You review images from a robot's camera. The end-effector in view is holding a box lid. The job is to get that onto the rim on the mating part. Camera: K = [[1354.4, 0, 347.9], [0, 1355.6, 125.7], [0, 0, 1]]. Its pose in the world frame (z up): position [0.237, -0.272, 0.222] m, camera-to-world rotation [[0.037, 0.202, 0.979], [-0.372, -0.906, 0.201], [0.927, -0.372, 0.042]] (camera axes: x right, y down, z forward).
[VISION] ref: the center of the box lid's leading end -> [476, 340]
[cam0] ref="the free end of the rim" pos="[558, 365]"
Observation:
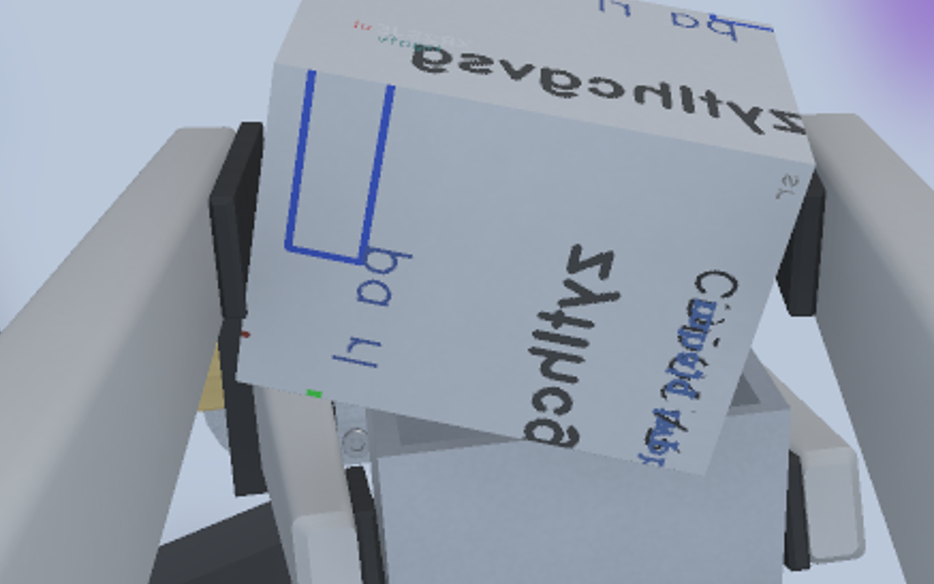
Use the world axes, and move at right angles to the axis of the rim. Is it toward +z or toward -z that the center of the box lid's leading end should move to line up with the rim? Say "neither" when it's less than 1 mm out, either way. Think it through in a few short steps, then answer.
Move to the right ≈ 7.9 mm, along [-0.09, -0.35, 0.93]
Move away from the viewer ≈ 5.5 mm, along [0.82, 0.51, 0.27]
z: 7.9 × 0.93 + 5.5 × 0.27 = 8.8 mm
Answer: +z
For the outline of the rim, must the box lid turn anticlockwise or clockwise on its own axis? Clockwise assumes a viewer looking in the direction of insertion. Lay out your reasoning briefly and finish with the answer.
Across its leading end, its midline runs from [264, 298] to [692, 383]
Matched to the rim, that would run from [259, 327] to [683, 353]
So it's rolled about 13° clockwise
Answer: anticlockwise
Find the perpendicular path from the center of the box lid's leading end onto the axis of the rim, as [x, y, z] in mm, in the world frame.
[3.8, 0.0, 8.8]
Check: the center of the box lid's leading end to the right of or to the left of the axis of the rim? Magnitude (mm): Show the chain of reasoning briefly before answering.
Leading end at [476, 340], rim at [558, 365]
Gap along the axis ≈ 6.5 mm
Pushed straight on, it lands at [479, 398]
Its miss has a component of 80.4 px to the left
Scale that way ≈ 10.25 px/mm
Offset = 80.4 / 10.25 = 7.8 mm
Answer: left, 7.8 mm
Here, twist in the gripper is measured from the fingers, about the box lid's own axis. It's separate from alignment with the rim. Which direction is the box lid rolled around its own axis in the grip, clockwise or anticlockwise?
clockwise
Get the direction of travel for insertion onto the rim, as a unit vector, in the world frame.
[0.57, -0.78, -0.24]
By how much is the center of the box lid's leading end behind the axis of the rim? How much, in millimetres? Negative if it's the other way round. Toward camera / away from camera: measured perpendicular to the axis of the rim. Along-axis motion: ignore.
-5.5
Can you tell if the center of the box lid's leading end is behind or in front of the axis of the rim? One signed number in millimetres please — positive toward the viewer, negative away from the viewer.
+5.5
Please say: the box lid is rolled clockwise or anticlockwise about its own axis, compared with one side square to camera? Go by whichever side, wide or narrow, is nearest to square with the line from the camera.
anticlockwise
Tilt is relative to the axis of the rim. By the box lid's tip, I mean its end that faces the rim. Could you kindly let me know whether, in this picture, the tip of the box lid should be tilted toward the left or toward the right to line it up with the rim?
The tip should be tilted toward the right.
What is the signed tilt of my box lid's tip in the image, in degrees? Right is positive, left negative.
-13°
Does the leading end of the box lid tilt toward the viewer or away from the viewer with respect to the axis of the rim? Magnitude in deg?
away, 5 deg
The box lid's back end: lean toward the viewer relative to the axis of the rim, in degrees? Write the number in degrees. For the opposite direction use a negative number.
+5
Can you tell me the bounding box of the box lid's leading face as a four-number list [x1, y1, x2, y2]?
[235, 227, 703, 478]
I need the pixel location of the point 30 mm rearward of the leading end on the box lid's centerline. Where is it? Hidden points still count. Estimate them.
[540, 60]
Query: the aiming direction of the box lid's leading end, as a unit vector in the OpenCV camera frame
[-0.13, 0.86, 0.49]
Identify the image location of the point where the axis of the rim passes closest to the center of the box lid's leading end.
[556, 308]
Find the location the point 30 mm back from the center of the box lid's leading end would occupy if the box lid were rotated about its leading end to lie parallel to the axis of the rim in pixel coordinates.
[459, 43]
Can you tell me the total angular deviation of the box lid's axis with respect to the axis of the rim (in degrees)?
14 deg
